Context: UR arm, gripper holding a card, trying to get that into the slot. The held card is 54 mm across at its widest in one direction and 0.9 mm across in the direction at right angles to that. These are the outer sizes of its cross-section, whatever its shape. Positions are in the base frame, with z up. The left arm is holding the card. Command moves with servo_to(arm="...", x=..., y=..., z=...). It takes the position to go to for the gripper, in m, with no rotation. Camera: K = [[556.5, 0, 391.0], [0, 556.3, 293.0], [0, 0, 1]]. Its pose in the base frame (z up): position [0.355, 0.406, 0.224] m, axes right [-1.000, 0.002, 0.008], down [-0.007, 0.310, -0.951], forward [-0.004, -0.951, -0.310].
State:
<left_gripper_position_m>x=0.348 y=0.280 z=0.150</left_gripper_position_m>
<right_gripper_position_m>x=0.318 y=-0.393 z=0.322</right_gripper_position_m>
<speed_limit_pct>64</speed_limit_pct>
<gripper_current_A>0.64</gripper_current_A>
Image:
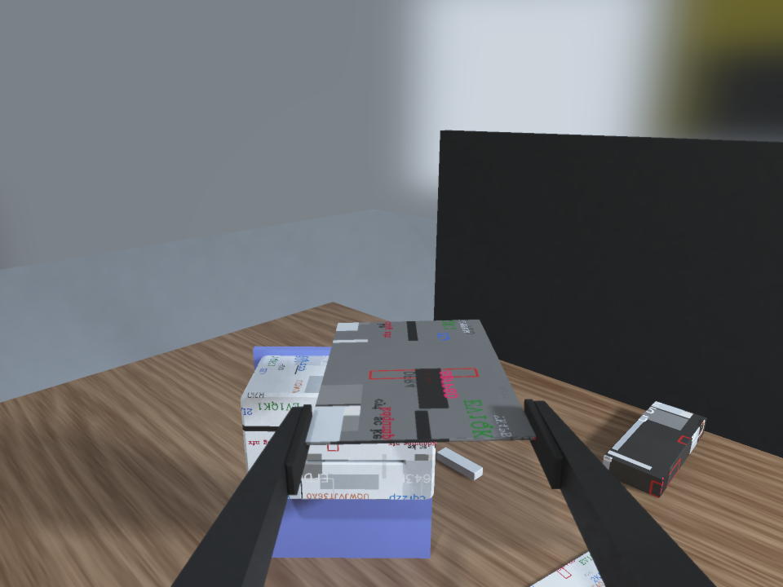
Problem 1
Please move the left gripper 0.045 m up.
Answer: servo_to(arm="left", x=0.348, y=0.280, z=0.195)
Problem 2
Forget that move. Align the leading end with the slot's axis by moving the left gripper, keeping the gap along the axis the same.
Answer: servo_to(arm="left", x=0.376, y=0.280, z=0.087)
